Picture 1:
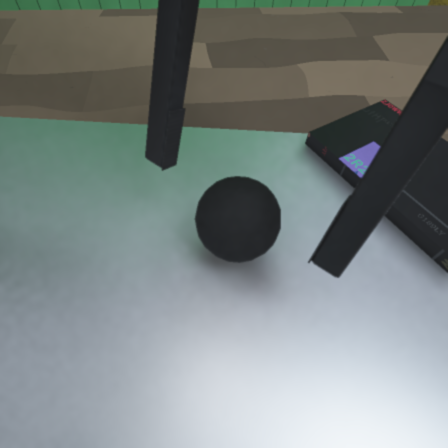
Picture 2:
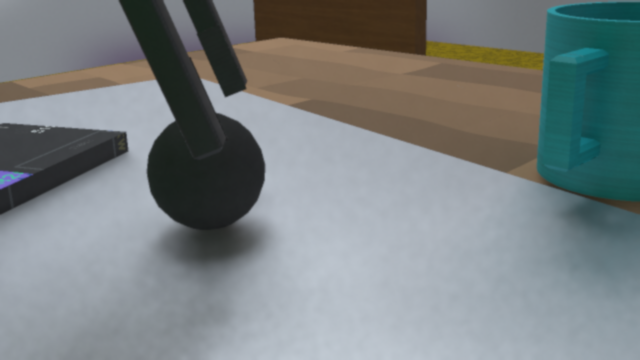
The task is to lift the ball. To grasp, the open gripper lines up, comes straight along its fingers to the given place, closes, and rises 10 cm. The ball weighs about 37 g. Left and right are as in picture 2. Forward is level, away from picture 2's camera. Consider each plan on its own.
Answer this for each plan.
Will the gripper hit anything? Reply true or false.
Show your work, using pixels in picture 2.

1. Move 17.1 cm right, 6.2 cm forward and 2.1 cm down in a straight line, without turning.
Path of the gripper's tip: [226, 115] to [585, 116]
Height above the table: 4.7 cm to 2.6 cm
After 14.2 cm, a finger hits the mug at [554, 136].
Answer: true

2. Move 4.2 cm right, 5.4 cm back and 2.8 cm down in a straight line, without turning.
Path of the gripper's tip: [226, 115] to [331, 224]
Height above the table: 4.7 cm to 1.9 cm
Nothing is in the way.
Answer: false
